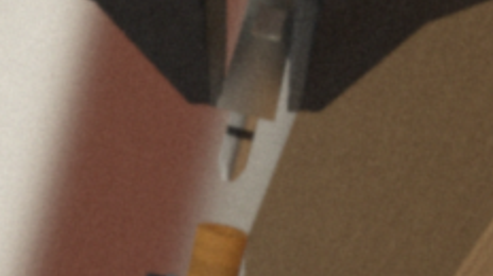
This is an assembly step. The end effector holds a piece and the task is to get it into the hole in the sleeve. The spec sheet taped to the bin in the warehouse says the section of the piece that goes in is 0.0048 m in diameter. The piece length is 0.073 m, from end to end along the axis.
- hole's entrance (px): (222, 229)
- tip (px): (227, 180)
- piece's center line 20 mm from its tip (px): (258, 64)
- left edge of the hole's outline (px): (207, 226)
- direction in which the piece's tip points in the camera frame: [-0.26, 0.97, 0.05]
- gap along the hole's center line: 9 mm
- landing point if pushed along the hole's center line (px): (217, 230)
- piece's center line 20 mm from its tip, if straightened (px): (252, 62)

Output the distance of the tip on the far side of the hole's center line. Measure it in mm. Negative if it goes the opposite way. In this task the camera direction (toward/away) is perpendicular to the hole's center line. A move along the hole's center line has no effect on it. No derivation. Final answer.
-1

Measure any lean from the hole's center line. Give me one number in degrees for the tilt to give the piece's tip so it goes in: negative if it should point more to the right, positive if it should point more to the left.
-2.9°

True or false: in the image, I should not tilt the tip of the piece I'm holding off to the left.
True
